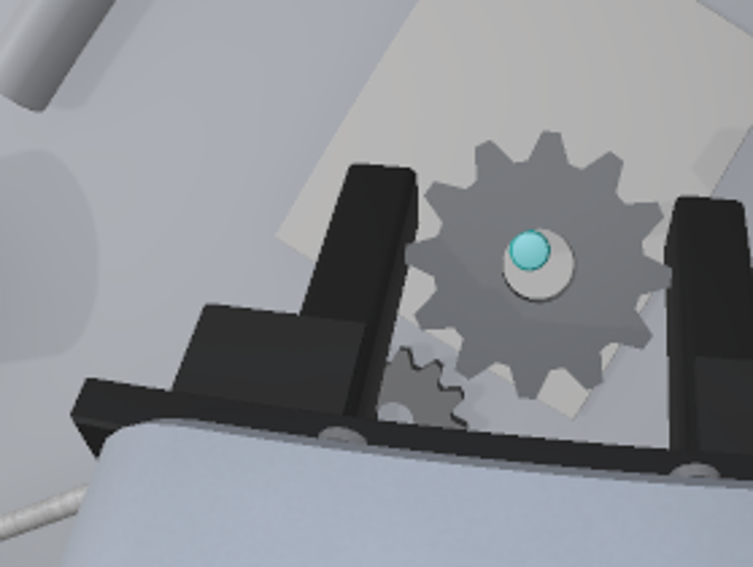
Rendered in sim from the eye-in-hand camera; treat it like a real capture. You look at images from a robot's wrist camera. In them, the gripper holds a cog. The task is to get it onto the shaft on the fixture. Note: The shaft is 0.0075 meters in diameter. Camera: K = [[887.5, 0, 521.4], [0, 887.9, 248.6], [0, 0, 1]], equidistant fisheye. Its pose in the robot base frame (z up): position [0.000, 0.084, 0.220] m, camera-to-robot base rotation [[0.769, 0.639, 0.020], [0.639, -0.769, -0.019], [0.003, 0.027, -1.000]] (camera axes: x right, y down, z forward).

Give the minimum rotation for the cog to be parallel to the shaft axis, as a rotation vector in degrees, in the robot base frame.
[0, 0, 0]
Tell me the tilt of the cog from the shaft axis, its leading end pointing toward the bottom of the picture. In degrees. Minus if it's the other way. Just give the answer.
0
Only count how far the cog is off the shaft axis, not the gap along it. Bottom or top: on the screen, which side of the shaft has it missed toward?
bottom
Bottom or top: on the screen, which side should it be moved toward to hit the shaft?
top
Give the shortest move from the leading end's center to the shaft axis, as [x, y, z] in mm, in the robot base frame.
[-1.2, 0.2, 0.0]
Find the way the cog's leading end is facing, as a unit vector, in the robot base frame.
[0.00, 0.00, -1.00]
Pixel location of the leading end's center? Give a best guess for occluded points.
[538, 263]
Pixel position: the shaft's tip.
[529, 250]
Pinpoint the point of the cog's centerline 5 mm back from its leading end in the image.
[538, 265]
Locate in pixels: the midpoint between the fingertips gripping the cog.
[543, 211]
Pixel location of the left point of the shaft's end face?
[512, 250]
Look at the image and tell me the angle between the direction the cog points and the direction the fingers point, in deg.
44°
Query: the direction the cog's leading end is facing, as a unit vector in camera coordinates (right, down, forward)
[0.00, -0.03, 1.00]
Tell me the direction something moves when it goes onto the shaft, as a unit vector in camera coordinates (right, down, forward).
[0.00, -0.03, 1.00]
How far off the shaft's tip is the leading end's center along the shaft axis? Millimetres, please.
Hard to tell when looking along the axis: about 19 to 35 mm. A side view would settle it.
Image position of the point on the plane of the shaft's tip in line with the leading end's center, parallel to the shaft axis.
[534, 255]
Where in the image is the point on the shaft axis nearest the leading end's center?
[532, 257]
